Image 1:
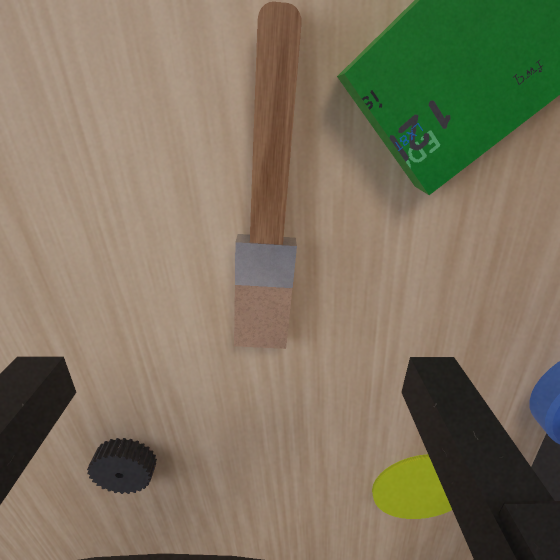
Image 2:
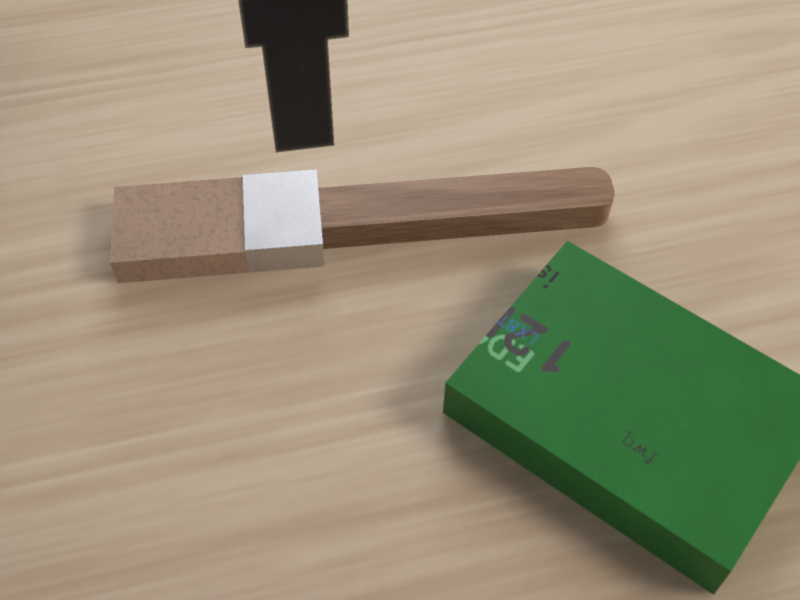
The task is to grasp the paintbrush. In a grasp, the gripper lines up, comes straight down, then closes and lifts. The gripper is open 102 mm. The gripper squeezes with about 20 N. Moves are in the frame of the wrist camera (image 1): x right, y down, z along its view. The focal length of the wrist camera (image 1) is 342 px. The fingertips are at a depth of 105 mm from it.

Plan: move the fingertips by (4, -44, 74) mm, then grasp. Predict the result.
The fingers miss it, and close on air.

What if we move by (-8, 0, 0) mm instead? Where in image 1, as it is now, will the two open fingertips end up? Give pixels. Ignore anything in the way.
(45, 372) and (378, 373)

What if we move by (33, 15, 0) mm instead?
(179, 422) and (509, 421)

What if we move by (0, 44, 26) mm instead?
(113, 470) and (380, 468)

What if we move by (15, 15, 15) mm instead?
(142, 404) and (432, 404)
